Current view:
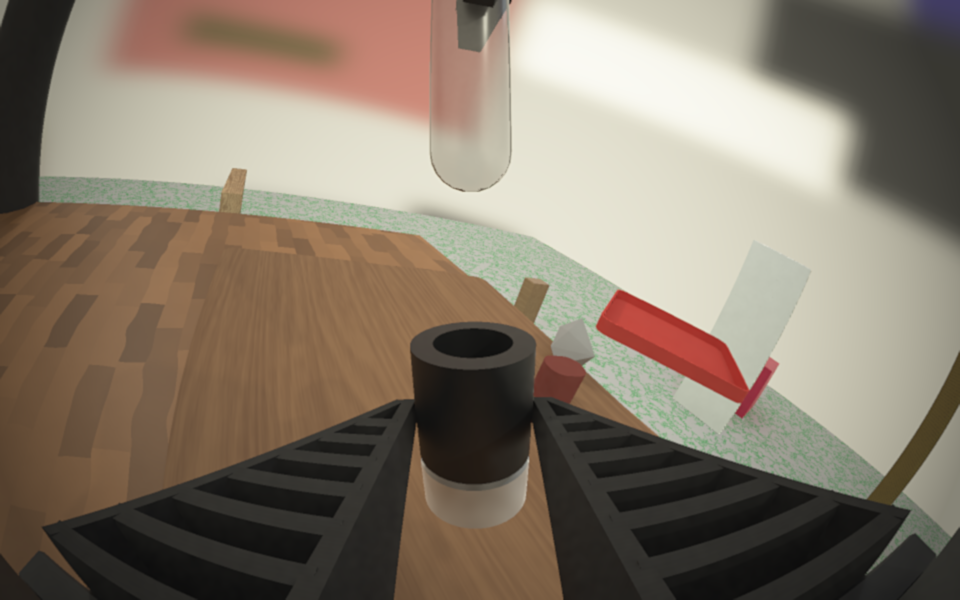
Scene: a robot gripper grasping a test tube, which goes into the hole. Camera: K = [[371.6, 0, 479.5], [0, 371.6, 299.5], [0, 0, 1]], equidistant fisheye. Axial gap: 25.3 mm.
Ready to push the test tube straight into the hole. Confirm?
Yes. It's lined up and straight, so guide it straight in.
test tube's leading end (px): [471, 191]
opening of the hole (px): [472, 341]
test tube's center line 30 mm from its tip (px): [470, 20]
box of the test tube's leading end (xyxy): [463, 191, 479, 192]
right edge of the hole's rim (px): [513, 341]
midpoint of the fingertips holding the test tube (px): [473, 26]
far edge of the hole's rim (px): [472, 328]
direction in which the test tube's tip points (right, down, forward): [0.01, 0.97, 0.26]
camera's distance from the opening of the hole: 6.4 cm
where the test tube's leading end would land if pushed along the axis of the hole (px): [472, 342]
